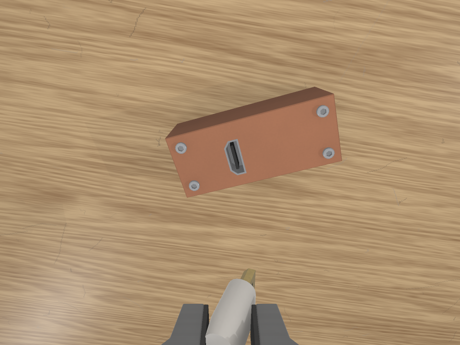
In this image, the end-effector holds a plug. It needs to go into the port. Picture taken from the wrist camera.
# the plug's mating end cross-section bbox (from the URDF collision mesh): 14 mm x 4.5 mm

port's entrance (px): (234, 158)
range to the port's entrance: 12.0 cm
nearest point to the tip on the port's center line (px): (235, 191)
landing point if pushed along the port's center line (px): (245, 233)
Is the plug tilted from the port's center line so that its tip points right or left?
right
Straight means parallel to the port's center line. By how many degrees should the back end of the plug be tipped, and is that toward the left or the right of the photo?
20°, toward the right.
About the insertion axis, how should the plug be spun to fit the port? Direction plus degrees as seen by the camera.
CCW 15°
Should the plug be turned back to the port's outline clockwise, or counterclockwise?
counterclockwise
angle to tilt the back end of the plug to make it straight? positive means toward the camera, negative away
-3°
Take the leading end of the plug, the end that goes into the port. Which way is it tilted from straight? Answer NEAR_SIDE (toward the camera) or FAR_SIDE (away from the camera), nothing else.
FAR_SIDE
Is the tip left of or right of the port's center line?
right
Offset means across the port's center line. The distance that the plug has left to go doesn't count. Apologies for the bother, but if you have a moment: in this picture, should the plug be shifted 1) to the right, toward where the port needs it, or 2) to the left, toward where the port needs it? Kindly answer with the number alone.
2
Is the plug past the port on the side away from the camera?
Yes
